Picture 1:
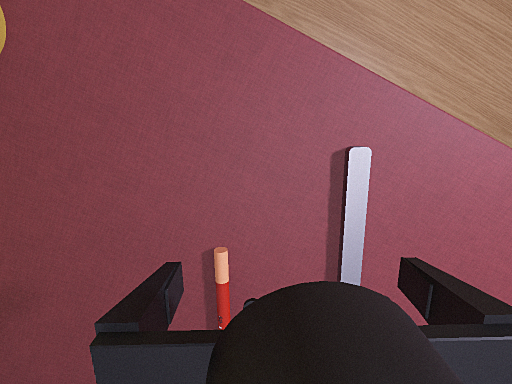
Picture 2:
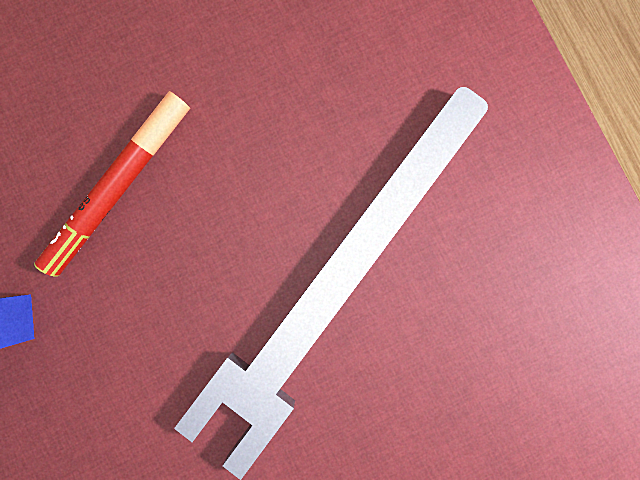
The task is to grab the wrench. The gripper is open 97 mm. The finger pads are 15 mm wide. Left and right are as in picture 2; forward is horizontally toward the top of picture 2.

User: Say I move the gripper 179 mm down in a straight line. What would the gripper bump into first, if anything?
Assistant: Nothing
